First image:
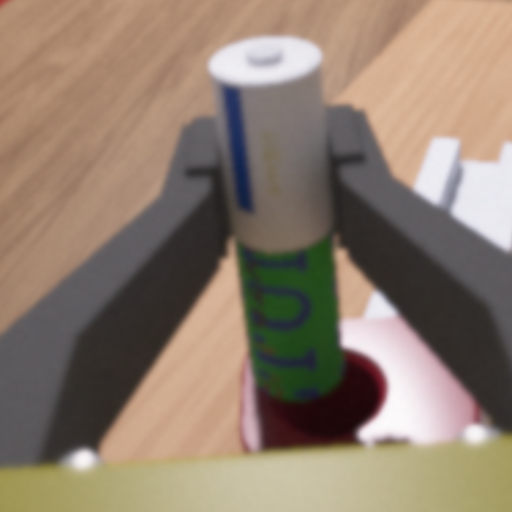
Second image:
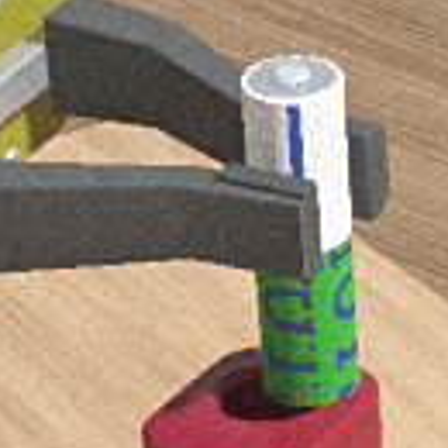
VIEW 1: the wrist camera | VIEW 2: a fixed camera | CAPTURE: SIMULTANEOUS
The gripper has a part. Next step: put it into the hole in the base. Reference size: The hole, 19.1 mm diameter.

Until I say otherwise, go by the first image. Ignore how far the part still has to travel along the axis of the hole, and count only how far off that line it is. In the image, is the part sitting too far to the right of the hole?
No
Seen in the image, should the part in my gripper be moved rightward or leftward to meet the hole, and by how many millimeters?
Rightward, 5 mm
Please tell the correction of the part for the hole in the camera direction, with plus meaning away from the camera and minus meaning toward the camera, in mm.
-6 mm
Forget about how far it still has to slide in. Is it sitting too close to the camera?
No
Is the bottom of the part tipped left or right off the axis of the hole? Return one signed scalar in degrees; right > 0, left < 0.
-3
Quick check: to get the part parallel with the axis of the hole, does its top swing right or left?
Left
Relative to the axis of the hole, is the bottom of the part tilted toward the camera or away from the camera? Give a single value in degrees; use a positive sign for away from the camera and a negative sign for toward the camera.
-1
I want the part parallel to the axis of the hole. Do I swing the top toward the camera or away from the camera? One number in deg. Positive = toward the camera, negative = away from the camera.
1
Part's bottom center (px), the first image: [297, 365]
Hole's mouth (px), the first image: [329, 389]
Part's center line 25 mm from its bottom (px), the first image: [286, 259]
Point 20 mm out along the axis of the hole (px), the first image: [315, 306]
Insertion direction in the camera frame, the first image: [0.16, 0.89, 0.42]
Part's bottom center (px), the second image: [311, 382]
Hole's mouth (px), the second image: [269, 392]
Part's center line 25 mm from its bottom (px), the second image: [304, 268]
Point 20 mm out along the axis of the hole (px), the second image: [262, 298]
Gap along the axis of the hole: 1 mm
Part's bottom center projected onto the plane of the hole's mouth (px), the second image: [311, 385]
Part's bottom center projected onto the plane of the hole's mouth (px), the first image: [297, 368]
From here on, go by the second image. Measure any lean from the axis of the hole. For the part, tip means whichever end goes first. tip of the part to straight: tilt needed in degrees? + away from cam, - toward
-3°
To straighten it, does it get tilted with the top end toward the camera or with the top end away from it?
Top away
